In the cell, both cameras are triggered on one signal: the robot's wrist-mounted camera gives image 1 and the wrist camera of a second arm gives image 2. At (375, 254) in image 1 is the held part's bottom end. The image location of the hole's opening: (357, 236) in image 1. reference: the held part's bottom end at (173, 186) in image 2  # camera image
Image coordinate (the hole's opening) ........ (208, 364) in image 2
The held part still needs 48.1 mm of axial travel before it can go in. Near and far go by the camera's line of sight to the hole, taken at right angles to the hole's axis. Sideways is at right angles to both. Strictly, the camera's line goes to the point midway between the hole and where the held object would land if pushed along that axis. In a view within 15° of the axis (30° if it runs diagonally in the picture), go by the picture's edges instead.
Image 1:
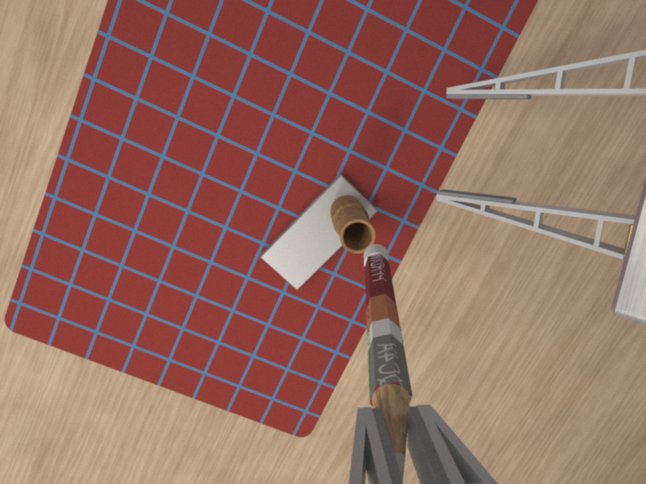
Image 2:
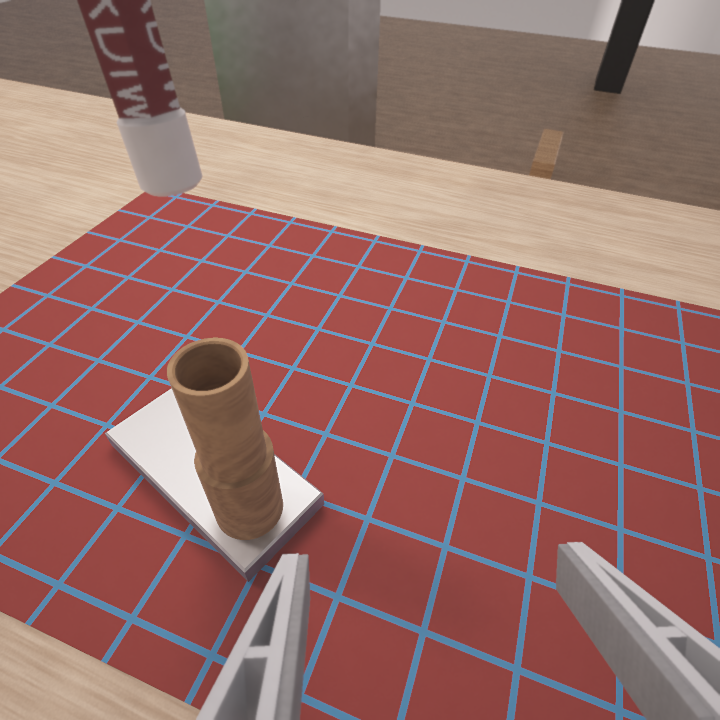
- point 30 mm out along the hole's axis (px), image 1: (364, 251)
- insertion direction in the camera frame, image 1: [-0.04, -0.24, 0.97]
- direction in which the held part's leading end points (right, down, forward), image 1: [0.06, -0.32, 0.95]
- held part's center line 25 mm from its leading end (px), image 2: (118, 13)
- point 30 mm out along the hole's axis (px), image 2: (178, 264)
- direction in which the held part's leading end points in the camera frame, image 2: [0.07, 0.76, 0.65]
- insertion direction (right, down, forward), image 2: [-0.02, 0.69, 0.72]
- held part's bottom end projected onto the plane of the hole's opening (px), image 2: (222, 372)
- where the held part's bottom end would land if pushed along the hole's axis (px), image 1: (362, 229)
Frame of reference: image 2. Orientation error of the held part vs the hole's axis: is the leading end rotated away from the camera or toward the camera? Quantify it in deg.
toward, 7°
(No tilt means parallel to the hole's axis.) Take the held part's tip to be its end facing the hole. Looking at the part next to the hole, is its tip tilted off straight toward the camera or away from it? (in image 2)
Its tip is tilted off toward the camera.
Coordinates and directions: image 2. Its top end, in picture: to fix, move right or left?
right
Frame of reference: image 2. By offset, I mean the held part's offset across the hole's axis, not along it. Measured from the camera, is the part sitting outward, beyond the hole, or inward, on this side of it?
Inward
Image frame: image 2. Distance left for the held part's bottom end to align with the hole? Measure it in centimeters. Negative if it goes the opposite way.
0.28
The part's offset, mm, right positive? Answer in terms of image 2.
2.8 mm
